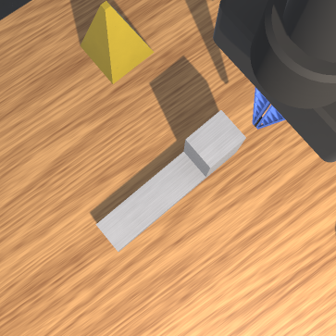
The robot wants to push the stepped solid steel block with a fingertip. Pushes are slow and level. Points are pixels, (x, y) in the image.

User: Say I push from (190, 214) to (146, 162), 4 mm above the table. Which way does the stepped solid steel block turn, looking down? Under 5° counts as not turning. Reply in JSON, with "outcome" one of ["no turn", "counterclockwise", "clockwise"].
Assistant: {"outcome": "clockwise"}
